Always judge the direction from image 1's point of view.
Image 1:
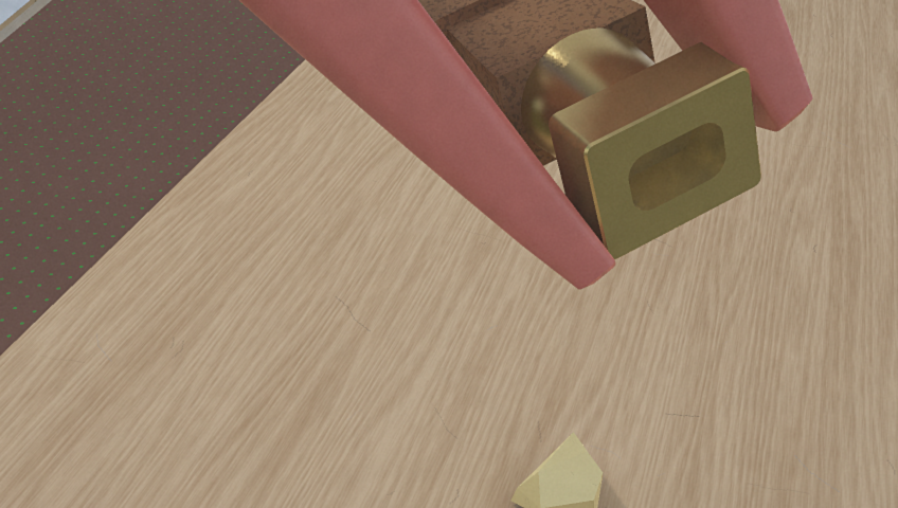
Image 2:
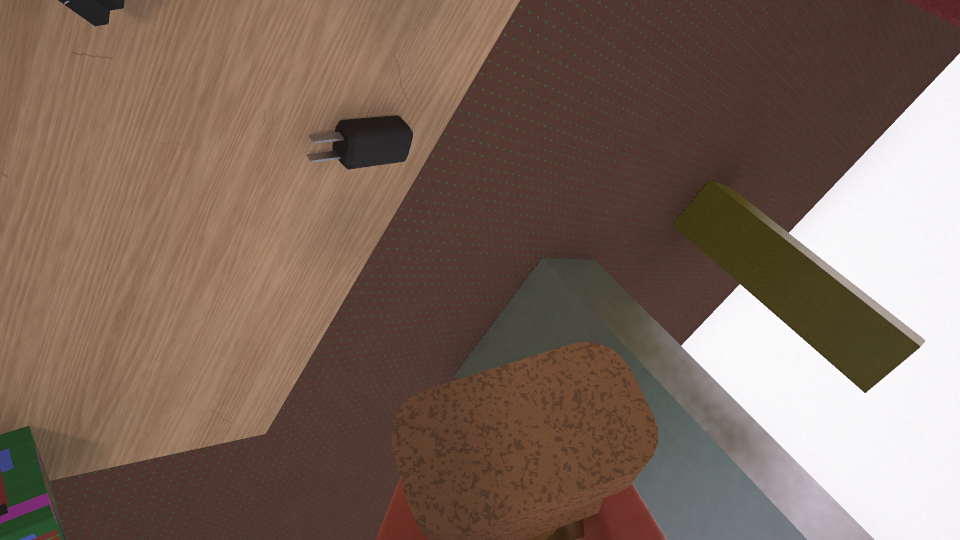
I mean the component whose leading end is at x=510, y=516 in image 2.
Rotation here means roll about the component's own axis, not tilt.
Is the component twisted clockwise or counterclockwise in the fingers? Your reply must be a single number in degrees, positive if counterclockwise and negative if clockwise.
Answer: -17
